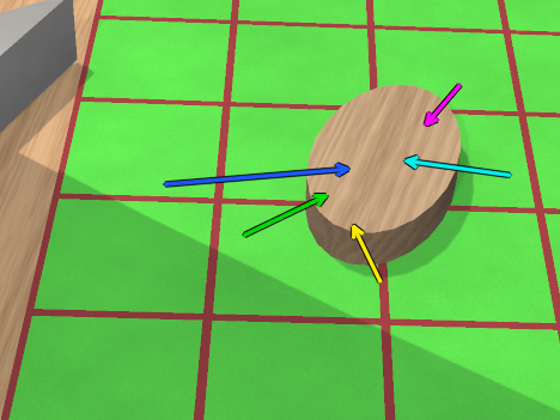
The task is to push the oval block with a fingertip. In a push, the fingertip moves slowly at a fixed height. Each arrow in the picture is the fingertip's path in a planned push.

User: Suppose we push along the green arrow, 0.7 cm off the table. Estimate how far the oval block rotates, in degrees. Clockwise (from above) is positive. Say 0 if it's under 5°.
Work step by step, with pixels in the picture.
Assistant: The push goes from (245, 234) to (325, 196).
In the picture, it goes mostly right.
The center of mass is at (383, 169).
The push's line passes through the center of mass.
Pushing right, through the center of mass, slides it with almost no turn.
Answer: 0
